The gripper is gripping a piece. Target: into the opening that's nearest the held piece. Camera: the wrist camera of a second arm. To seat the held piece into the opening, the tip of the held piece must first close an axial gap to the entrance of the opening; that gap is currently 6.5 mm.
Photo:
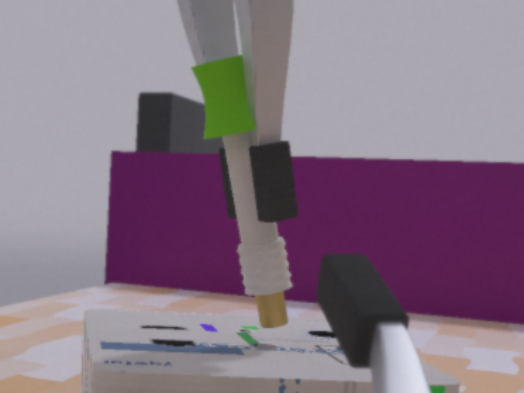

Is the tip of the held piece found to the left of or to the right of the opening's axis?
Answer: right

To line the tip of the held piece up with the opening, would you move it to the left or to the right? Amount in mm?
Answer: 2.7 mm left
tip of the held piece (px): (274, 324)
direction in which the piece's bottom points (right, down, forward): [0.20, 0.96, 0.18]
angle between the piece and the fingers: 2 degrees
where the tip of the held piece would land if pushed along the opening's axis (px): (272, 345)
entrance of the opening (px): (263, 346)
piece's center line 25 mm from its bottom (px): (260, 244)

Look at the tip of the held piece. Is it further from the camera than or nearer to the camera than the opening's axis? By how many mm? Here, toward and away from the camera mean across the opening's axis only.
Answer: Can't tell exactly from this view: probably between 6.0 mm nearer and 5.0 mm further. A closer look or another angle would help.

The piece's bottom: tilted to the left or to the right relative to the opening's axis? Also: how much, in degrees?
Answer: 13 degrees right

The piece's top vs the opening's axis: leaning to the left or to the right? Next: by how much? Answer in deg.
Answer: 13 degrees left

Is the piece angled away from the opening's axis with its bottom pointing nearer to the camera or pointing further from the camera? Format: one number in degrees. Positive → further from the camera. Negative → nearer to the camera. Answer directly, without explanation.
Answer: 7

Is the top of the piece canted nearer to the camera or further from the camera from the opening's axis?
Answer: nearer
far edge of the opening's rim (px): (264, 343)
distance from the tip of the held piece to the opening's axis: 3.9 mm
